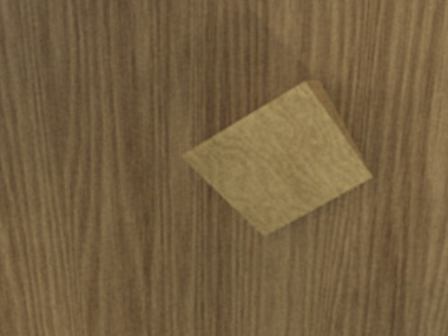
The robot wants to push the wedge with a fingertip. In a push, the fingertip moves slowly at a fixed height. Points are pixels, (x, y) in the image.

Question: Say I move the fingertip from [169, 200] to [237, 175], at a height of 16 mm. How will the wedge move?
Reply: It slides along with almost no turn.
